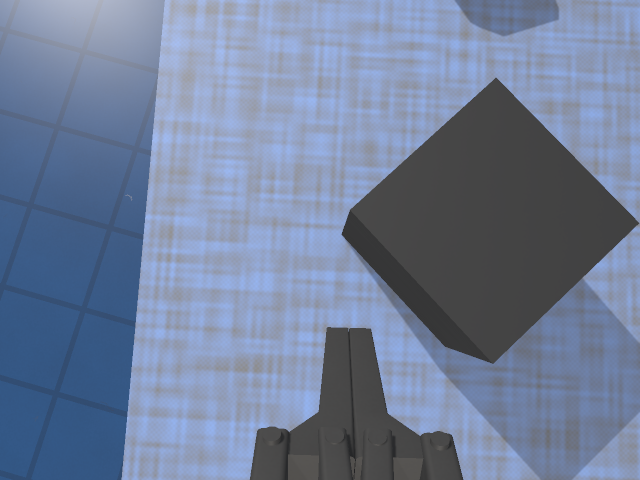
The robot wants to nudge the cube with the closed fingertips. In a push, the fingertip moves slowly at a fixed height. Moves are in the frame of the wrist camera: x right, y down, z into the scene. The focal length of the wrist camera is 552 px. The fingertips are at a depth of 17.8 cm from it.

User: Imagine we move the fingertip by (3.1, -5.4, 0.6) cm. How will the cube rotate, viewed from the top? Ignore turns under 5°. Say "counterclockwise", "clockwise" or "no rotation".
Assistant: clockwise

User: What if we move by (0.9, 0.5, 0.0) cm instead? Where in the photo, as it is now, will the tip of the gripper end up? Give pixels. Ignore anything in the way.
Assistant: (374, 367)

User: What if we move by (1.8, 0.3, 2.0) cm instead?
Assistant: (395, 347)
